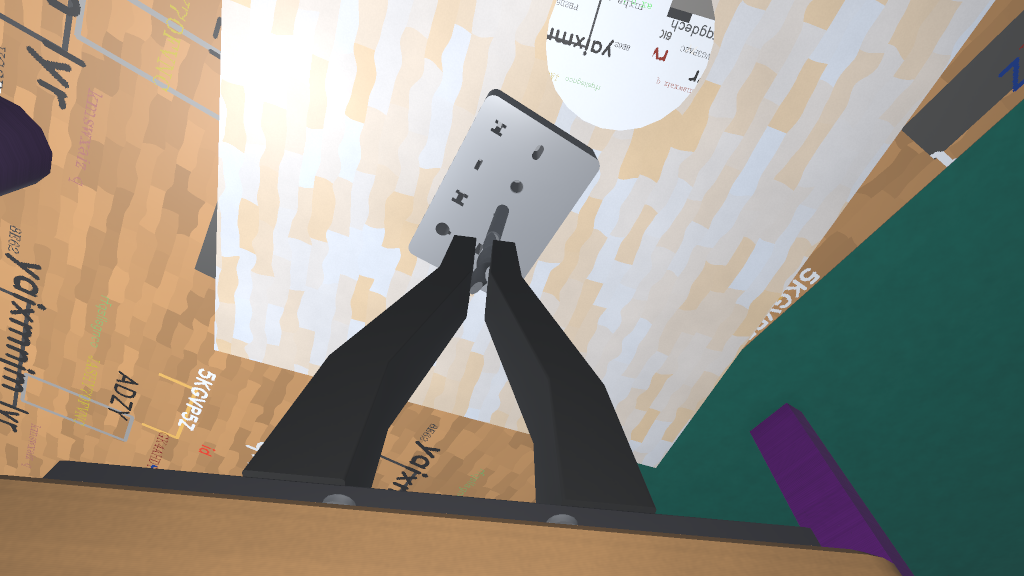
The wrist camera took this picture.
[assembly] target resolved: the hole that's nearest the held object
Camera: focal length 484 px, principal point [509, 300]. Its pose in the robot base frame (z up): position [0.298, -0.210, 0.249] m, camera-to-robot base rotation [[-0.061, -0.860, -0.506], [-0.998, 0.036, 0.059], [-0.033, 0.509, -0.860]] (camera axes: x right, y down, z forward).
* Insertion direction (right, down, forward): [0.03, -0.51, 0.86]
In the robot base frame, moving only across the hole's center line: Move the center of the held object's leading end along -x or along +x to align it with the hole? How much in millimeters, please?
1 mm -x
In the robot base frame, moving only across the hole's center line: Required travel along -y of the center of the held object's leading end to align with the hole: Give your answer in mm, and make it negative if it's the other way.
6
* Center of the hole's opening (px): [516, 187]
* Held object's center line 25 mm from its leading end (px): [495, 230]
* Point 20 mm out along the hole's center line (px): [516, 199]
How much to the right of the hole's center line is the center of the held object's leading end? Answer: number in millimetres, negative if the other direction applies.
-6
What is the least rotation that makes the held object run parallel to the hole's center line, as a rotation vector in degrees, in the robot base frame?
[4, -1, 0]
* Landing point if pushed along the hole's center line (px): [506, 185]
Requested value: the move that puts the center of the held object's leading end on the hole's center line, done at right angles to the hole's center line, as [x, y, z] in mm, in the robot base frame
[-1.4, -5.7, 0.0]
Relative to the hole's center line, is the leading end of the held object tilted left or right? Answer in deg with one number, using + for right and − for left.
4
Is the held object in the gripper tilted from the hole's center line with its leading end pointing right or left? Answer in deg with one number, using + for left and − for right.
-4
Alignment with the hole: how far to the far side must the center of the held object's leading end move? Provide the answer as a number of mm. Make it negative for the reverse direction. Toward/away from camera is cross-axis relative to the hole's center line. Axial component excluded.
0
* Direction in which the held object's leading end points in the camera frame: [0.11, -0.50, 0.86]
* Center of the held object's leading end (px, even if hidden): [502, 210]
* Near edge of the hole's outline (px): [517, 181]
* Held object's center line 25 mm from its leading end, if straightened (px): [500, 231]
